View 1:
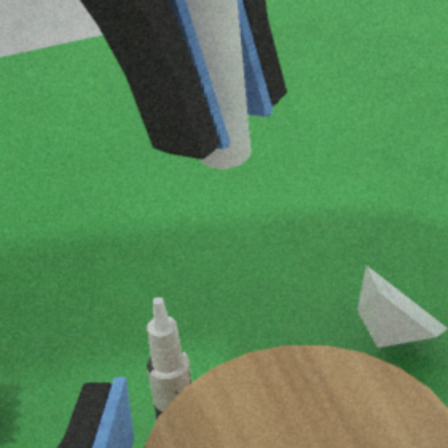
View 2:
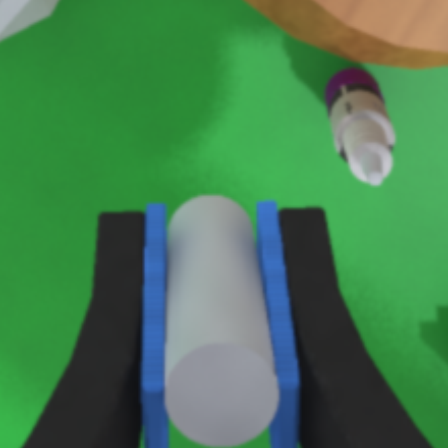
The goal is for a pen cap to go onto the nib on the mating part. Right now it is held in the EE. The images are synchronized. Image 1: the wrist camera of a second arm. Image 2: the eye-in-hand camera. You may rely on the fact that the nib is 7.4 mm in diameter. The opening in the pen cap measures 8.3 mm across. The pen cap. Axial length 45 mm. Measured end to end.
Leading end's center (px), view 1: (224, 153)
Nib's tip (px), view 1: (157, 300)
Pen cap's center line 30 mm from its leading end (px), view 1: (209, 26)
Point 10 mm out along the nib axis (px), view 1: (152, 266)
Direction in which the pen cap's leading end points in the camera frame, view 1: [0.04, 0.71, 0.71]
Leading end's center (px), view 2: (210, 234)
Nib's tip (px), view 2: (375, 178)
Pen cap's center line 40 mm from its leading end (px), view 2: (220, 373)
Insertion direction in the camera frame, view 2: [0.06, -0.23, 0.97]
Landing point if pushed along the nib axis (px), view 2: (216, 172)
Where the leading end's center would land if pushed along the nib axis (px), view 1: (231, 247)
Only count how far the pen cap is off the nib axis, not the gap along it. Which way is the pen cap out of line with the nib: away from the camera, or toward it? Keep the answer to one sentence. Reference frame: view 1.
It is out of line away from the camera.
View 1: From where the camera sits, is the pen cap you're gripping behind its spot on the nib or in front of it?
Behind
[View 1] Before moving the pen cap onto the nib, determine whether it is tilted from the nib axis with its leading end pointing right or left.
Right
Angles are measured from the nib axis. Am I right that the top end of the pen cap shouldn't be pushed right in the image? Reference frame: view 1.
No
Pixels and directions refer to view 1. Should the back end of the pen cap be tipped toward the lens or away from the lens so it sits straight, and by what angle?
Away from the lens, 2.5°
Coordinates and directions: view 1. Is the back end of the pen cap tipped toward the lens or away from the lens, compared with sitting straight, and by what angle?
Toward the lens, 2.5°
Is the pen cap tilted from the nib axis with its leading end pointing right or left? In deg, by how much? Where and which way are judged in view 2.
Left, 3.4°
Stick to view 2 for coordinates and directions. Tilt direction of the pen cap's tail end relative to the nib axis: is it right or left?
Right
